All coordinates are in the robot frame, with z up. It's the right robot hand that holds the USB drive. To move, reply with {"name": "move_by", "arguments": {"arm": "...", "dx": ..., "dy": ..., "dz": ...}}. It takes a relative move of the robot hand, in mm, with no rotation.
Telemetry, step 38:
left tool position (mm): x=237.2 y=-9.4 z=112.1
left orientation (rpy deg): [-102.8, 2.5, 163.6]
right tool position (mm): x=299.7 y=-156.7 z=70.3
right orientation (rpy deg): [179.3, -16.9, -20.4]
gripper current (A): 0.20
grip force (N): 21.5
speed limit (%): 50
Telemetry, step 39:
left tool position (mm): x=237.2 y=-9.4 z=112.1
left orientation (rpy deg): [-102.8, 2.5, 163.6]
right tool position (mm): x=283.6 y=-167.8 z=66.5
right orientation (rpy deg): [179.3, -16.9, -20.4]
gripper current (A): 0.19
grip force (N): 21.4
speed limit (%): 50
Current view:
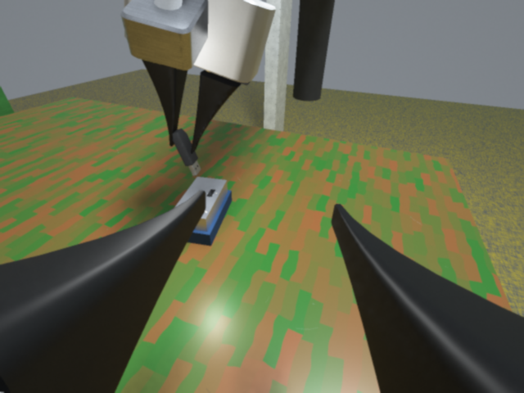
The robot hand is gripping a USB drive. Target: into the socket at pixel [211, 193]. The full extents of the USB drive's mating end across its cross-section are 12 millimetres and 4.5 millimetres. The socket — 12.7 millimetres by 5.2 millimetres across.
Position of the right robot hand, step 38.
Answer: x=299.7 y=-156.7 z=70.3
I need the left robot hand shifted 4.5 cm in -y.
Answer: {"name": "move_by", "arguments": {"arm": "left", "dx": 0.0, "dy": -45.0, "dz": 0.0}}
